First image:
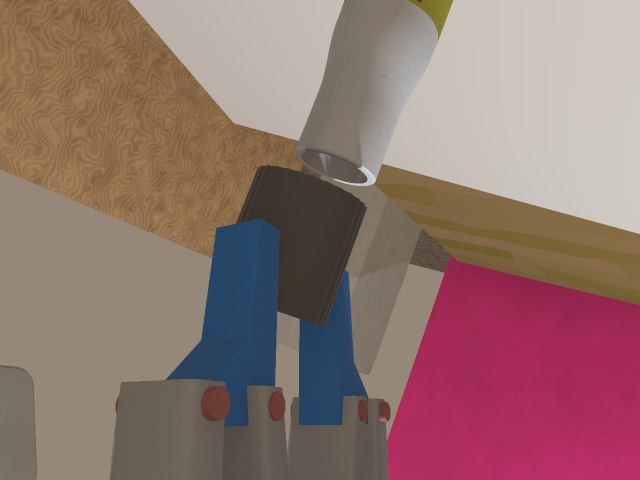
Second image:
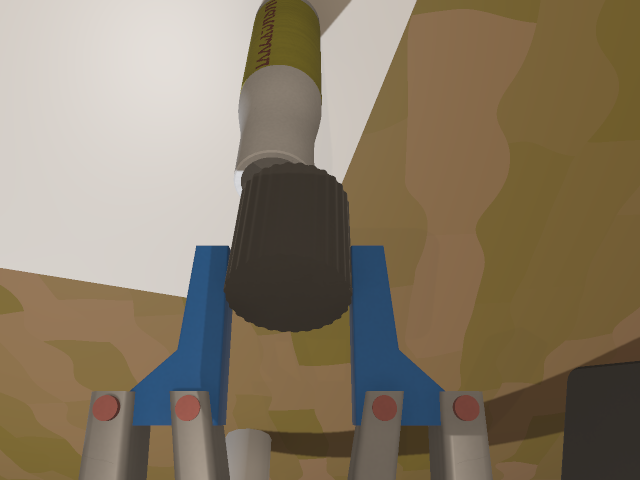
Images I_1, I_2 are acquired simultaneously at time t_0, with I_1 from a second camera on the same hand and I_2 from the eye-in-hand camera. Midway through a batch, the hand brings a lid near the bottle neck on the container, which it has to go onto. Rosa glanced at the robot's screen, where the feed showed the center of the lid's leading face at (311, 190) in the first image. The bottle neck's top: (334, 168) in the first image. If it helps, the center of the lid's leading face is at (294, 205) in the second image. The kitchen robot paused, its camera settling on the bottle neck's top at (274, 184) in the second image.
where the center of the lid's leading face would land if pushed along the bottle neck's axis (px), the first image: (324, 158)

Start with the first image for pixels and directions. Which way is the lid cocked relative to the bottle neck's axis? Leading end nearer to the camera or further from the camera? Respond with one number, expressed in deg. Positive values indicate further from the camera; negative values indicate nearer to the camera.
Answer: -1
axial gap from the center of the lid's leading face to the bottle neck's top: 8 mm

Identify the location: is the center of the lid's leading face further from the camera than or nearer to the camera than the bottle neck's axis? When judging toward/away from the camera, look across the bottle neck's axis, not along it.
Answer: nearer
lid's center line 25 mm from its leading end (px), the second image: (288, 287)

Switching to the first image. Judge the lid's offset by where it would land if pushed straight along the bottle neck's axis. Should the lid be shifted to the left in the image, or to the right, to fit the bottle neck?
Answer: It should be shifted to the right.
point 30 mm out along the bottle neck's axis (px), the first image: (287, 287)
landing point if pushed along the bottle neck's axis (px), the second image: (295, 184)
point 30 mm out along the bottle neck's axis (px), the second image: (266, 276)
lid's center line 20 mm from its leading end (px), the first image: (280, 273)
